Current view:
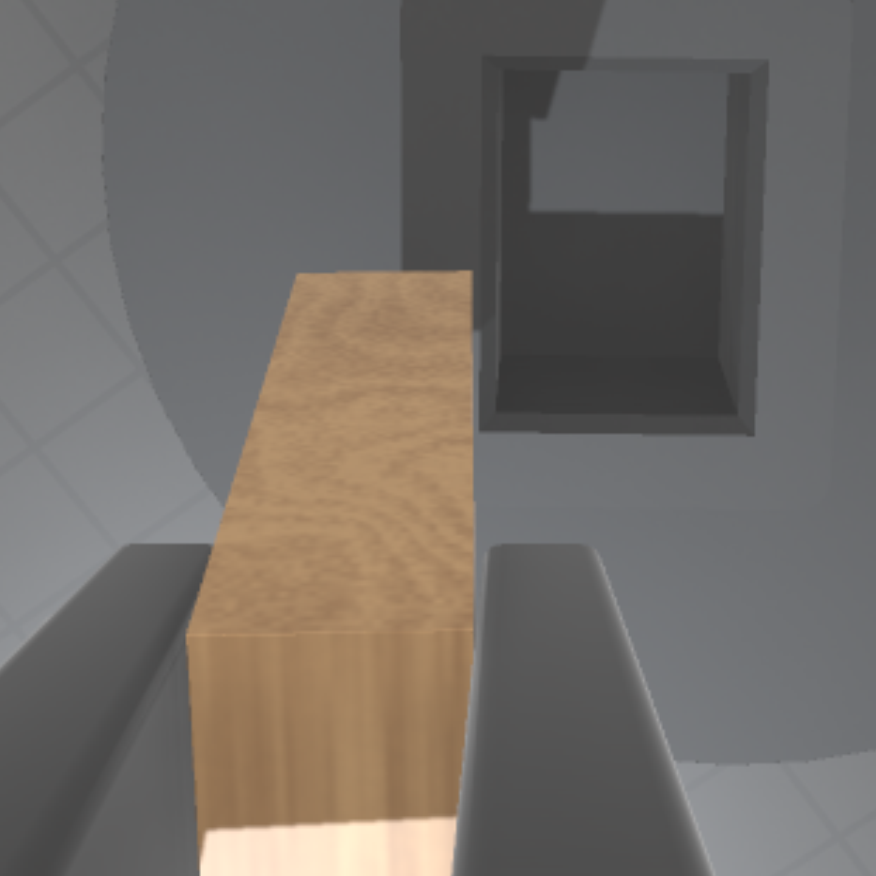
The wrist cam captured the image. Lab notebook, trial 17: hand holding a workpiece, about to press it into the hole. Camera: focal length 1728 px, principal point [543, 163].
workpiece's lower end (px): [387, 408]
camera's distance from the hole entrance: 14.3 cm
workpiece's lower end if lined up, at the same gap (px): [630, 298]
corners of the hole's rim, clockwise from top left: [497, 71], [752, 75], [739, 421], [494, 417]
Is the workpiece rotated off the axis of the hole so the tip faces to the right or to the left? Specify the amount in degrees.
left, 3°
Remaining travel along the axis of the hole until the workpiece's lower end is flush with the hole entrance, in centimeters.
Hard to tell from nearly end-on: about 0.8 to 2.3 cm. A look from the side would settle it.
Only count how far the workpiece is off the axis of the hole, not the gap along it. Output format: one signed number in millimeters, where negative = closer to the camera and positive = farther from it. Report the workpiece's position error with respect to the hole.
10
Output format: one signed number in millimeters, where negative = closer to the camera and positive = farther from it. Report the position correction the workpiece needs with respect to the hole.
-10
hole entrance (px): [621, 249]
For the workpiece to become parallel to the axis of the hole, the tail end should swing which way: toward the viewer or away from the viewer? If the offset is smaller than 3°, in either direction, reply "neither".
toward
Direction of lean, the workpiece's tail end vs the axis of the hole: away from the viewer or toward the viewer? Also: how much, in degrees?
away, 4°
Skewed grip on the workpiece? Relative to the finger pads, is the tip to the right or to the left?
left
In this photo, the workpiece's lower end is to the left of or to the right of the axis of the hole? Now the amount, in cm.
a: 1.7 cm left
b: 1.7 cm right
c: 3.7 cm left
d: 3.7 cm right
a
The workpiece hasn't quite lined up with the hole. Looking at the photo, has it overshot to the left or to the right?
It has overshot to the left.
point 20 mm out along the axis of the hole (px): [633, 315]
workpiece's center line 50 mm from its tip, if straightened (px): [291, 759]
